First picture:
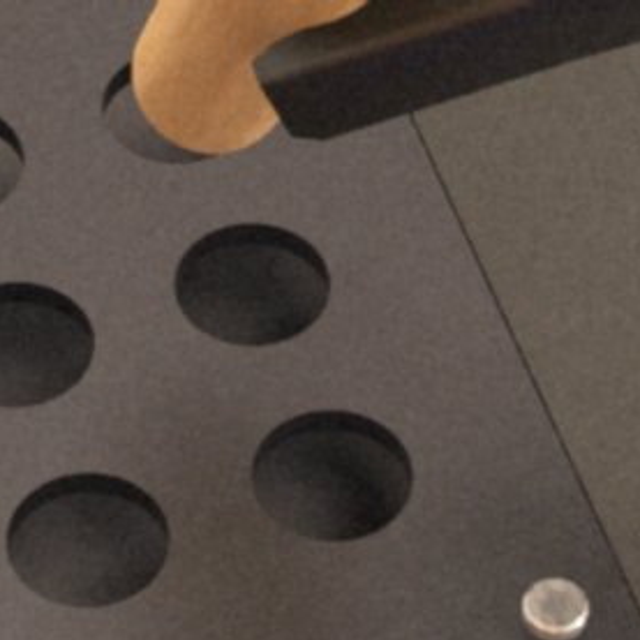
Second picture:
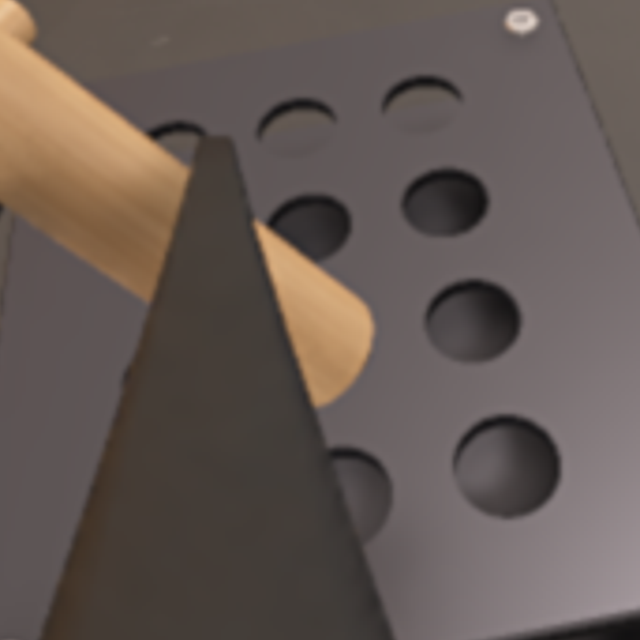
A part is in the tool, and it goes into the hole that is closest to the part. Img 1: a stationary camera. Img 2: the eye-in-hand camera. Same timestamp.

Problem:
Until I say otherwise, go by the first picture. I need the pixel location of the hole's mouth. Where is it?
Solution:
[252, 283]

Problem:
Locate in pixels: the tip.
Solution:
[212, 73]

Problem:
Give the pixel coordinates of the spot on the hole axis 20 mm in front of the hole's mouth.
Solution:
[256, 82]

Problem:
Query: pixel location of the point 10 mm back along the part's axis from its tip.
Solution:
[234, 38]

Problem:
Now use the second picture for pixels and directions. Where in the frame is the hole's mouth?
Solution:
[338, 497]

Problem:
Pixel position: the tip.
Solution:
[327, 349]

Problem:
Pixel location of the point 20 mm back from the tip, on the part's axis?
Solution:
[173, 239]

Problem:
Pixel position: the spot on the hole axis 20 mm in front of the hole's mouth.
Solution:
[306, 373]

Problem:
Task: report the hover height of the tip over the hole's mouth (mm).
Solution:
20

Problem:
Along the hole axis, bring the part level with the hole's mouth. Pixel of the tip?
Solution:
[356, 471]

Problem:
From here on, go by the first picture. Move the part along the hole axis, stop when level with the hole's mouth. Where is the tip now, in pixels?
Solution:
[211, 269]

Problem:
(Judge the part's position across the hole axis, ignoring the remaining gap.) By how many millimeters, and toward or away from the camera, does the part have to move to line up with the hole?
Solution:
1 mm toward the camera.

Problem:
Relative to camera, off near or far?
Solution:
Far

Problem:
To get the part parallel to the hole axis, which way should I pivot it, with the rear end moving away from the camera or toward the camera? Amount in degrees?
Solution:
30° away

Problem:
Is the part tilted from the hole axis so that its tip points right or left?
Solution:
left

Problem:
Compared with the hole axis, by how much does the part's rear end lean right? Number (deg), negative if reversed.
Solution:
8

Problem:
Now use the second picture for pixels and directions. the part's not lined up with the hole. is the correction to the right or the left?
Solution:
to the left

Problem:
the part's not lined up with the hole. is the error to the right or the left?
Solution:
to the right
